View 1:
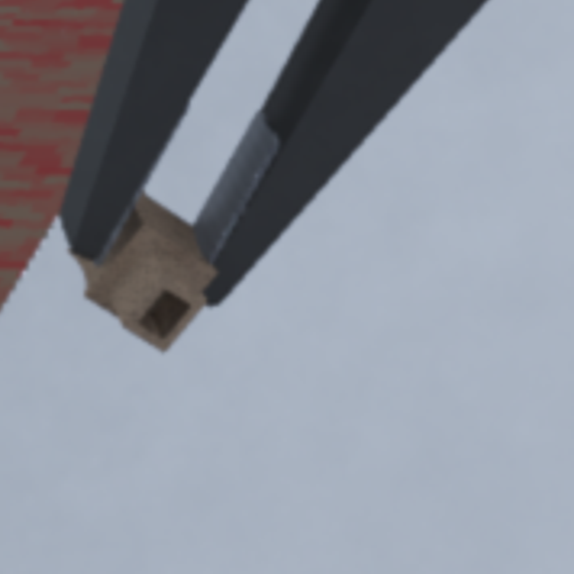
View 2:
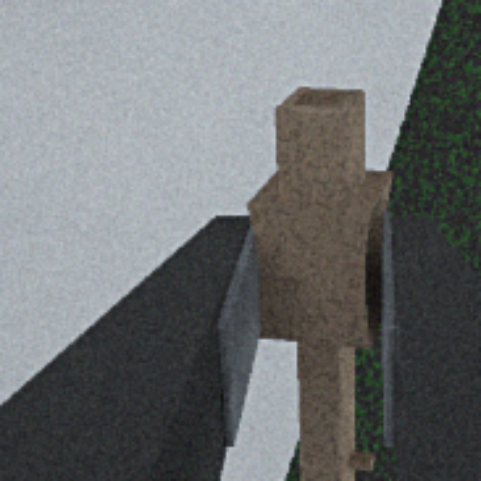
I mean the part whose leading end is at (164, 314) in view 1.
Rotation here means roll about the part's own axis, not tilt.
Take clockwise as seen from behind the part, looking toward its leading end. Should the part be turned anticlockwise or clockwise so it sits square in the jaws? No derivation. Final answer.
Clockwise
